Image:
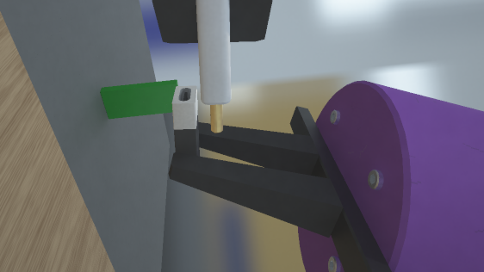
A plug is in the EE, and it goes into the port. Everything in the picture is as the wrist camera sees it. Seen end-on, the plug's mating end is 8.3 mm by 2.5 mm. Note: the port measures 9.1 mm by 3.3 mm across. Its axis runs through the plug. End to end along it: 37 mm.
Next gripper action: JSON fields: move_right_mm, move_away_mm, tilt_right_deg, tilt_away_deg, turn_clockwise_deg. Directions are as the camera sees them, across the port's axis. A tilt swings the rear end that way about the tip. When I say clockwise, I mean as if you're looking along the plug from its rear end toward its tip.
{"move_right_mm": -7.5, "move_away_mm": 26.9, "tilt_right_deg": 0, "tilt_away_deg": 0, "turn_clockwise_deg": 0}

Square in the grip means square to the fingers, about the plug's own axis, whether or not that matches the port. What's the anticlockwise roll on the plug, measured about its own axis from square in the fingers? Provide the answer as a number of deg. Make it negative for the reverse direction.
0.0
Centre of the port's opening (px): [185, 94]
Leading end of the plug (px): [216, 123]
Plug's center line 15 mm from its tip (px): [214, 57]
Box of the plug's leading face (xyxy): [211, 114, 223, 133]
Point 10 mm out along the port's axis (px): [183, 61]
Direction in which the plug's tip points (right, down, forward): [0.03, 0.95, 0.31]
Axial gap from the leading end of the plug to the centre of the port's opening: 4.9 mm
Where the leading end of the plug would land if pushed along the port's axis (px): [217, 143]
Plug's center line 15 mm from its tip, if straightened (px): [215, 57]
